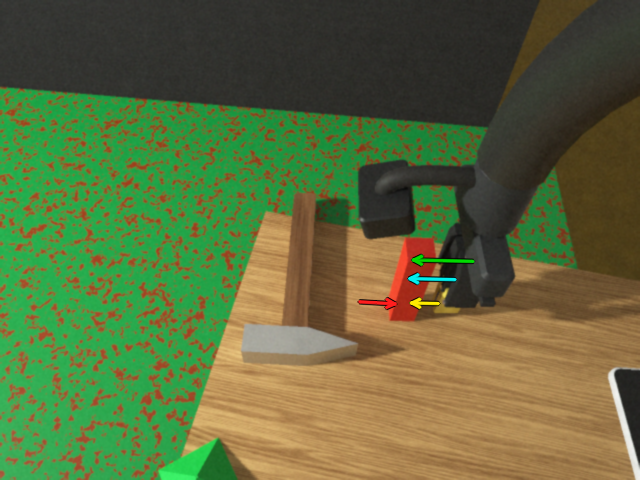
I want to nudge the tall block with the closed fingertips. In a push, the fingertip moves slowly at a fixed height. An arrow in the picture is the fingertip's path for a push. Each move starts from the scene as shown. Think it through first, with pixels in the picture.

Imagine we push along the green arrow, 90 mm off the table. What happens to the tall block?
Center of mass: (409, 282)
Path: (472, 261) to (413, 260)
The push is 90 mm up, and the edge of the base is 12 mm past the center of mass.
Tipping takes table friction over about 0.1, and most tables have more.
Answer: It starts to tip over.

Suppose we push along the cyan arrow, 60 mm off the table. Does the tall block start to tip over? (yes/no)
Center of mass: (409, 282)
Path: (454, 279) to (409, 278)
The push is 60 mm up, and the edge of the base is 12 mm past the center of mass.
Tipping takes table friction over about 0.2, and most tables have more.
Answer: yes
